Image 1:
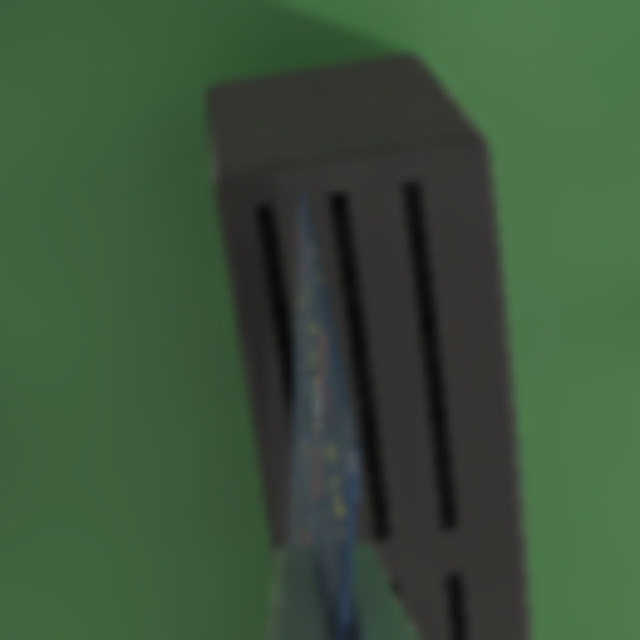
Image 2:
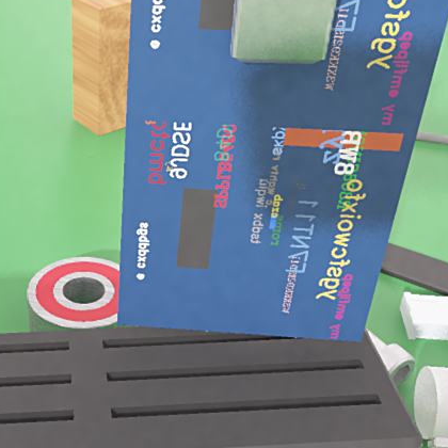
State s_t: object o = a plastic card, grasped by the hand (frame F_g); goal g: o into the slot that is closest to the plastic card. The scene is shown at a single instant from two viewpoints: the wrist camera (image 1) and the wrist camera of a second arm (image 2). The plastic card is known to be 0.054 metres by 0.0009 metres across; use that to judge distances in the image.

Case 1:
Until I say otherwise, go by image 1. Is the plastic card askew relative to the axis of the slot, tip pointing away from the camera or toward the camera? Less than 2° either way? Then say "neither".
neither
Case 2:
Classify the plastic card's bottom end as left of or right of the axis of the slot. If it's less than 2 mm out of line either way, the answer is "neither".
neither
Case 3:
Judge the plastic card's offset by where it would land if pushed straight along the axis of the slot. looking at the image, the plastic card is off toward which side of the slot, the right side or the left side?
the right side
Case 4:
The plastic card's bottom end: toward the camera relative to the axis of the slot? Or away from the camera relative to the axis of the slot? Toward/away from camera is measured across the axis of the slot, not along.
toward
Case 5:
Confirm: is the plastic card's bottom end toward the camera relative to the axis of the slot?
yes
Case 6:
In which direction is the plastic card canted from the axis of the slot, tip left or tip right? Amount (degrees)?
right, 1.3°
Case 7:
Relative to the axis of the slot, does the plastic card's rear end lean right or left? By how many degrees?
left, 1.3°
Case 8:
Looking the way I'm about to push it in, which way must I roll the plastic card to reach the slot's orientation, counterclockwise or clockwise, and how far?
Counterclockwise, 9.4°.
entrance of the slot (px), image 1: [292, 385]
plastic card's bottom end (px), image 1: [297, 376]
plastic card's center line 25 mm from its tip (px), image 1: [306, 447]
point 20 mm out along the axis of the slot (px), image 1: [302, 443]
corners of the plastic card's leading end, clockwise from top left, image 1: [299, 204], [305, 204], [295, 534], [289, 534]
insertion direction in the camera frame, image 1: [0.05, -0.37, 0.93]
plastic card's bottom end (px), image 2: [237, 332]
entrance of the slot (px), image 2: [225, 337]
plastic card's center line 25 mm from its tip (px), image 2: [251, 239]
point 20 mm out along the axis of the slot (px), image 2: [234, 267]
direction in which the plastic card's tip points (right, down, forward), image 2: [0.00, 0.82, 0.57]
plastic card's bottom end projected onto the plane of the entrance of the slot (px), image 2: [236, 340]
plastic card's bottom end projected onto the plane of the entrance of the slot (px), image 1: [296, 370]
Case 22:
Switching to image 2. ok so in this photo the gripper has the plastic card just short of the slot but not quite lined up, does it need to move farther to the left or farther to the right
farther to the left
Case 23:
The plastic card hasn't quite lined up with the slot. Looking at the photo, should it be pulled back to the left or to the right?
It should be pulled back to the left.
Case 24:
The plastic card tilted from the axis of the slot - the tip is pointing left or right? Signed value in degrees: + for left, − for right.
0.7
